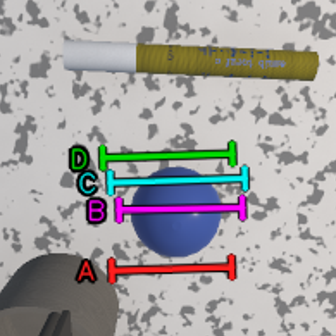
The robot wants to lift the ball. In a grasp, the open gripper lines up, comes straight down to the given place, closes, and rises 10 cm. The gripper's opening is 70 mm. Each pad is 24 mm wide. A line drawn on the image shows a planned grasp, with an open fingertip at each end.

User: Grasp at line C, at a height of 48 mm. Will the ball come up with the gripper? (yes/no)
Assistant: no
